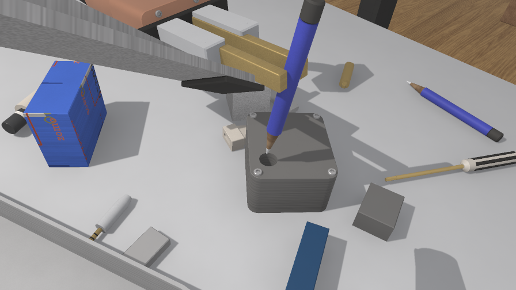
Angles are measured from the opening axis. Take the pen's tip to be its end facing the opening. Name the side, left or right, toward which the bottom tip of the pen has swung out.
left

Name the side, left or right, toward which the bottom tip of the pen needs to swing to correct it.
right

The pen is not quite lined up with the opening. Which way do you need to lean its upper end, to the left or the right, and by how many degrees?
To the left, 7°

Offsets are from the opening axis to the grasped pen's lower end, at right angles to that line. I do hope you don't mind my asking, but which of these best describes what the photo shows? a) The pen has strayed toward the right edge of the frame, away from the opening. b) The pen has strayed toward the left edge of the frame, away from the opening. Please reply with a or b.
b

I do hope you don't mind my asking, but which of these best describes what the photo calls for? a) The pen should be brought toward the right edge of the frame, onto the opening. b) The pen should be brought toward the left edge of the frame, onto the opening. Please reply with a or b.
a

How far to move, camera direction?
3.6 mm away from the camera.

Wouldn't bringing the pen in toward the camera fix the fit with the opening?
No
